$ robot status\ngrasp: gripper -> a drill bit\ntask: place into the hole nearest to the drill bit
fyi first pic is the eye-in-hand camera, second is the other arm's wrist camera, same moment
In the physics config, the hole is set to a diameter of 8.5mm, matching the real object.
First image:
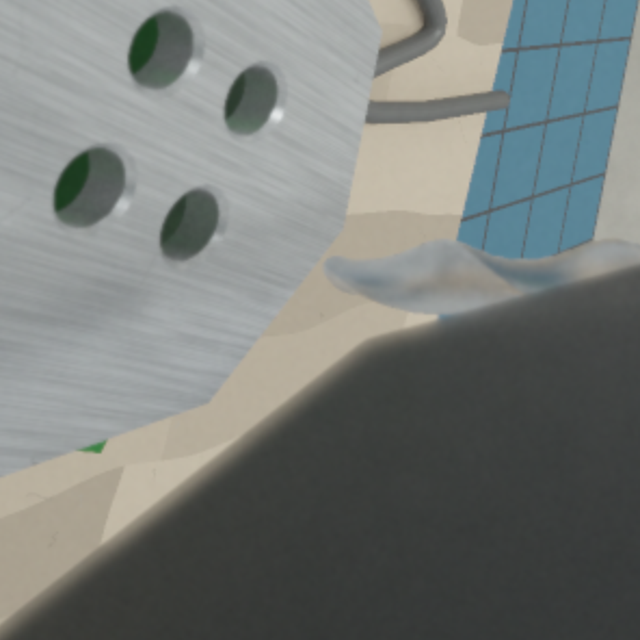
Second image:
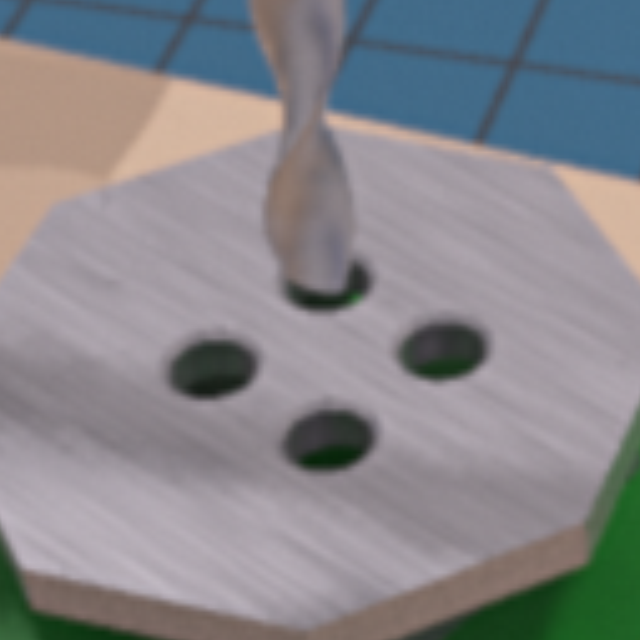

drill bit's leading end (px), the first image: (347, 275)
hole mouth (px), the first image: (195, 227)
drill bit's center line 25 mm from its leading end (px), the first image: (546, 277)
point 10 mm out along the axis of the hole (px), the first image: (267, 252)
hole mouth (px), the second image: (328, 434)
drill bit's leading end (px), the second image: (311, 277)
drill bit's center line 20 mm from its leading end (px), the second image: (300, 66)
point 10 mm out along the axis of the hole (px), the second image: (315, 358)
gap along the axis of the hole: 20 mm
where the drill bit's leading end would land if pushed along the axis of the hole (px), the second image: (335, 435)
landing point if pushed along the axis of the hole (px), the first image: (200, 225)

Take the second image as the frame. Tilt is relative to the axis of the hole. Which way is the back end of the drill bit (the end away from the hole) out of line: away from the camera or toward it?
Away from the camera

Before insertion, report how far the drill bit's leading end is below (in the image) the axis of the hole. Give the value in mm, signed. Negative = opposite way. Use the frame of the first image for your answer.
0

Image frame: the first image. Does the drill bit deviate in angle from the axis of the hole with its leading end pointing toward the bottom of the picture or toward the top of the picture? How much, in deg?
down, 14°
